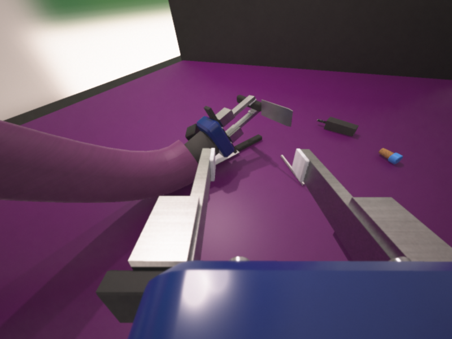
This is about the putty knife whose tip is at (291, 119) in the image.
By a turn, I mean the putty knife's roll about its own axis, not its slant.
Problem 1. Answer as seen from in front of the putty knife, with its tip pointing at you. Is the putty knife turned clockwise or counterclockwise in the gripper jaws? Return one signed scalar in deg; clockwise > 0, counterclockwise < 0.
20.1
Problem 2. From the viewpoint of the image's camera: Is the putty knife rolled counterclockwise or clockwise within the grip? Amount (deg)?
20.1° clockwise
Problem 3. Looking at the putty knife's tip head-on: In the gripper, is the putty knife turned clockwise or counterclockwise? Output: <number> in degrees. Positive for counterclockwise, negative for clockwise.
-20.1
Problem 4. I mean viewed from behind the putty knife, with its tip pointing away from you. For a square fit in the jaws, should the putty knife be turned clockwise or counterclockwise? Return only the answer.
clockwise
